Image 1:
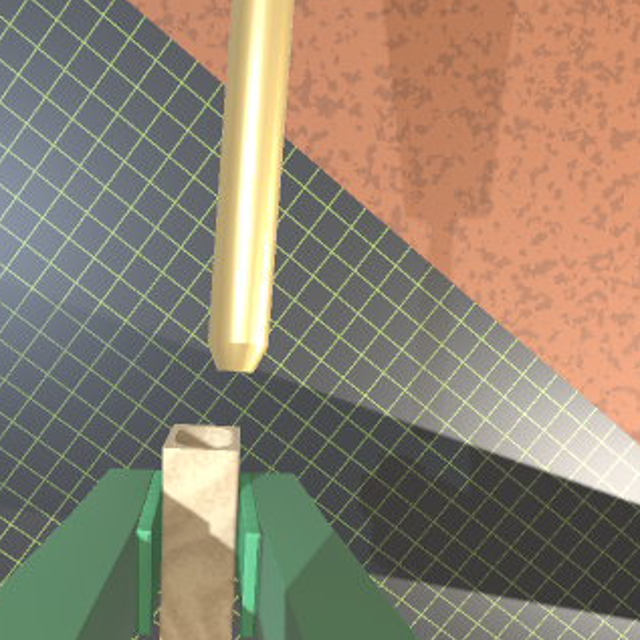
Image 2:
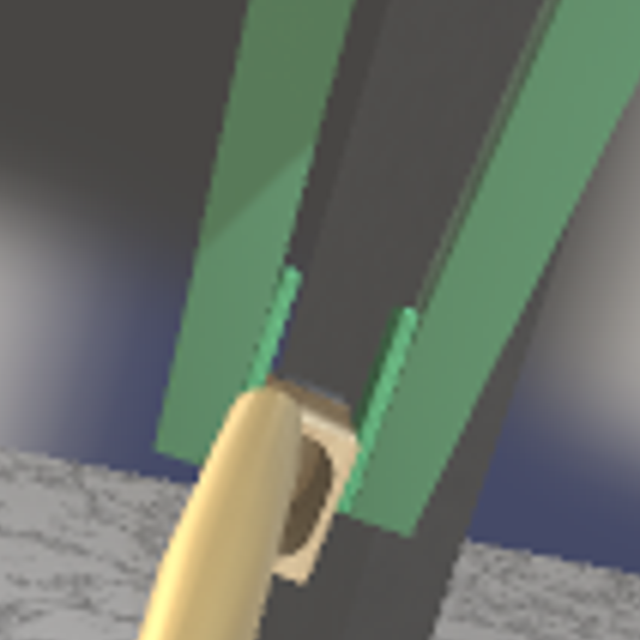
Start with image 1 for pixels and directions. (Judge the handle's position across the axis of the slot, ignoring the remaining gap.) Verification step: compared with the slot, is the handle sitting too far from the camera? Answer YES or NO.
NO

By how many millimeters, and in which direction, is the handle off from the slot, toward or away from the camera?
7.1 mm toward the camera

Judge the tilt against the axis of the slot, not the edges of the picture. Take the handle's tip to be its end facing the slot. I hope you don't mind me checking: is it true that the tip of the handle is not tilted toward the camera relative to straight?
No

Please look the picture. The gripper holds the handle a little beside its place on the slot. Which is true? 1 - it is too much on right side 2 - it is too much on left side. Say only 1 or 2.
1

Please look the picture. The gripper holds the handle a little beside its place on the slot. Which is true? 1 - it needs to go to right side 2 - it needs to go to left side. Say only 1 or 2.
2

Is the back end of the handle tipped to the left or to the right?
right

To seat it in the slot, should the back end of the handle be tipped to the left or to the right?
left
